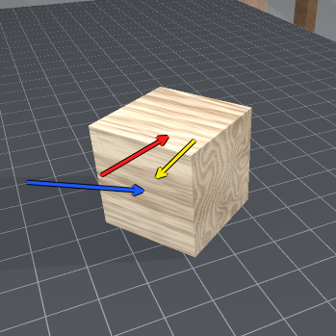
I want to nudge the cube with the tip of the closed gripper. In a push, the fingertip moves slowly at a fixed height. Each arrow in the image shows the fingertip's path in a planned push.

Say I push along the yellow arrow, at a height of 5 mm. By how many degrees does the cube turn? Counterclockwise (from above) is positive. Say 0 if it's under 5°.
37
